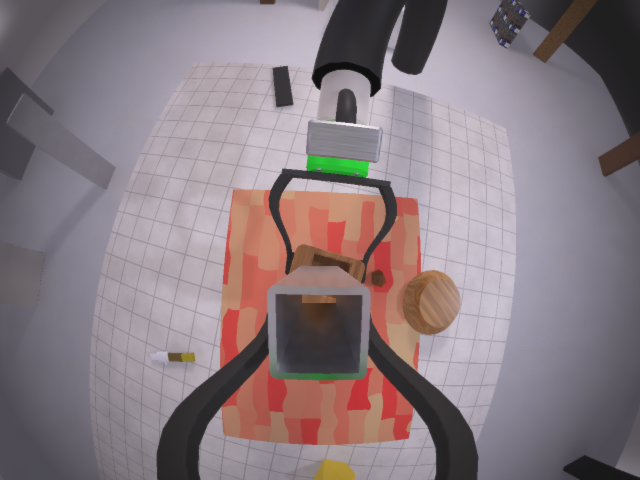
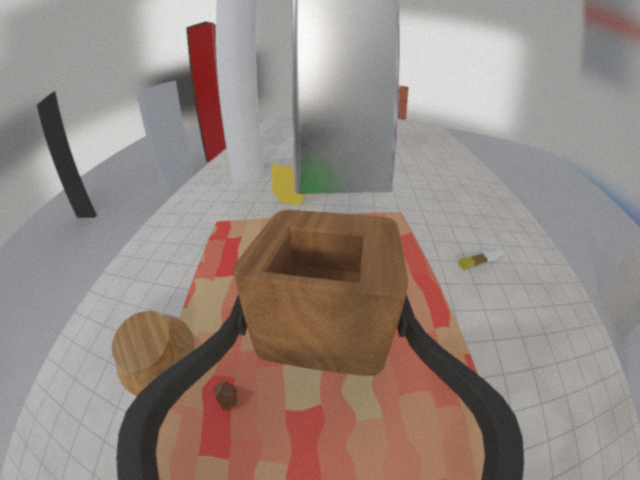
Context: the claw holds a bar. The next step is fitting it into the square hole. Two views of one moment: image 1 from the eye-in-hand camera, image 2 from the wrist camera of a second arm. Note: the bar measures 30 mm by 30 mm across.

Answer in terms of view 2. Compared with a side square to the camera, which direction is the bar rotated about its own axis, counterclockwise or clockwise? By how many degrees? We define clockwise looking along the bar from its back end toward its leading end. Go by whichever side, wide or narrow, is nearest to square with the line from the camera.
9° counterclockwise
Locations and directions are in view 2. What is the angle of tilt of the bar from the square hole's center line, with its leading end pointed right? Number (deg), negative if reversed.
0
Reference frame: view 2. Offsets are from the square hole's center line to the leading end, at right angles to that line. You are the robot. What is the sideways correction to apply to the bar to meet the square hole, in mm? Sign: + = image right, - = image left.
-6.2 mm
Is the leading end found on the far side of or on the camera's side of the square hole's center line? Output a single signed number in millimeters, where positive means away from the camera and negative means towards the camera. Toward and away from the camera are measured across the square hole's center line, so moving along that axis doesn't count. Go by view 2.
5.2
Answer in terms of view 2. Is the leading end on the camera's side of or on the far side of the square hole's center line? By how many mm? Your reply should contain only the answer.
5.2 mm to the far side
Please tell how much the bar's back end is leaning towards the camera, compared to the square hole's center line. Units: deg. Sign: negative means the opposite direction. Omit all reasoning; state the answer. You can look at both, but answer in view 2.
0
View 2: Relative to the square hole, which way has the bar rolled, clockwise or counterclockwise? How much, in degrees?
15° counterclockwise
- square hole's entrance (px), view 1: [327, 277]
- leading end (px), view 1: [319, 286]
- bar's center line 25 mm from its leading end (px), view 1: [319, 291]
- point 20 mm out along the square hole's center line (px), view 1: [328, 279]
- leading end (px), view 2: [338, 179]
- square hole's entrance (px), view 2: [319, 249]
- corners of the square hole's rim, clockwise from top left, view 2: [290, 227], [363, 233], [360, 280], [264, 269]
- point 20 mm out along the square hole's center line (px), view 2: [319, 199]
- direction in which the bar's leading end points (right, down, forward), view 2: [0.00, 0.87, 0.49]
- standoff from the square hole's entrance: 25.7 mm
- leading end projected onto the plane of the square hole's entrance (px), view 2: [336, 243]
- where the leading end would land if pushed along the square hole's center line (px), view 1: [319, 282]
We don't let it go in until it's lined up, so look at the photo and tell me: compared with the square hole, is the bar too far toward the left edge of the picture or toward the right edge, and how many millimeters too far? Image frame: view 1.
Toward the left edge, 6.9 mm
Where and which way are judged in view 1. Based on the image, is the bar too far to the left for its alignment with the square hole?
Yes
